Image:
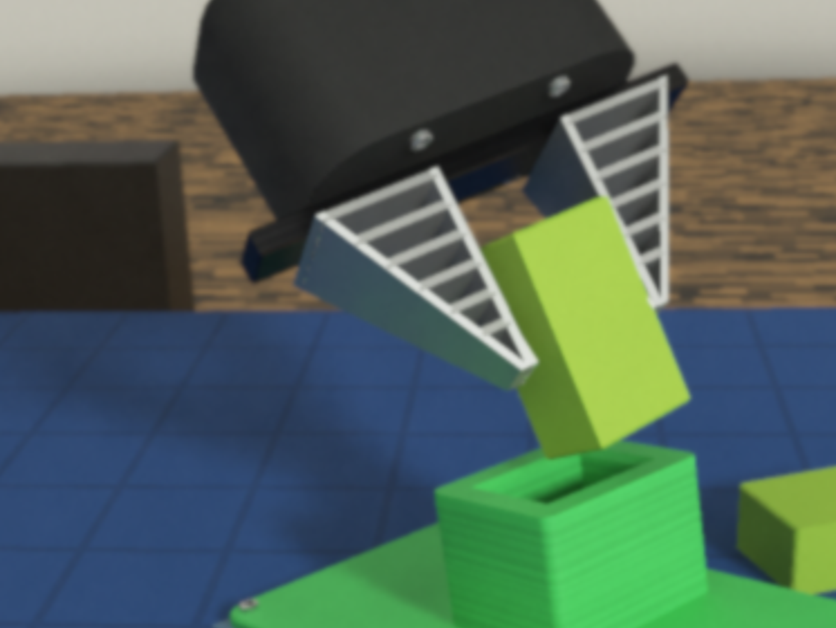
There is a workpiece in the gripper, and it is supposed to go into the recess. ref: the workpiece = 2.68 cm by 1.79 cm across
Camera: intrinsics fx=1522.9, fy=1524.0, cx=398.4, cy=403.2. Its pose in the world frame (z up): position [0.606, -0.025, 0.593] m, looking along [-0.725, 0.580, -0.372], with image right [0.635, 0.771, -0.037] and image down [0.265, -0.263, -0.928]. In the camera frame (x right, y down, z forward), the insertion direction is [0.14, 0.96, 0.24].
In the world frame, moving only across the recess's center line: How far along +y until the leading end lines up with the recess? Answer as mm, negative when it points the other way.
-8.9
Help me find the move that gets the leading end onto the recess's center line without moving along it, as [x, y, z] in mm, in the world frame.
[-8.3, -8.9, -1.4]
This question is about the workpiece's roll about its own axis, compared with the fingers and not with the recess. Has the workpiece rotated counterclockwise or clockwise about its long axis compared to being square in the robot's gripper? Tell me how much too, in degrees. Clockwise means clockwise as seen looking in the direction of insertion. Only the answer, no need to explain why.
counterclockwise, 12°
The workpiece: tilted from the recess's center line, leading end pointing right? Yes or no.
yes
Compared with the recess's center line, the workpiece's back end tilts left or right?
left
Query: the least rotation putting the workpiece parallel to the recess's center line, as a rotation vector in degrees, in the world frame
[-6, 16, -1]
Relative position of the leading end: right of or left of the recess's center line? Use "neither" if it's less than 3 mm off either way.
right
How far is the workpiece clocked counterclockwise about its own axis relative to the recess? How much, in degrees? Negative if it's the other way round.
-1
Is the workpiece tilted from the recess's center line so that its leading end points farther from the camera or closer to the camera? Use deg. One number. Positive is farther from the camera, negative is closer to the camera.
-8
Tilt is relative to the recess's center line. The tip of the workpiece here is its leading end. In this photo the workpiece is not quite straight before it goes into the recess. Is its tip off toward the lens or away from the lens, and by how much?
Toward the lens, 8°
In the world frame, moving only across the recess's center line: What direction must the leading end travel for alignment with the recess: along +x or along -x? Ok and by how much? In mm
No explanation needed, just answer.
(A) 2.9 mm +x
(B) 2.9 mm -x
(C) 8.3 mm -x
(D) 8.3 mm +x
C
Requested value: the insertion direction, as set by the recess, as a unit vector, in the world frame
[0.17, 0.00, -0.99]
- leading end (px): (619, 430)
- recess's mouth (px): (563, 472)
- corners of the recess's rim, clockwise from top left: (482, 485), (578, 447), (644, 459), (547, 500)
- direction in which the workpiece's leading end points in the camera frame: [0.39, 0.92, 0.08]
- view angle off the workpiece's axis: 81°
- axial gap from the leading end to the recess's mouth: 7.6 mm
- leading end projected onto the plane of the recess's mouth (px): (623, 466)
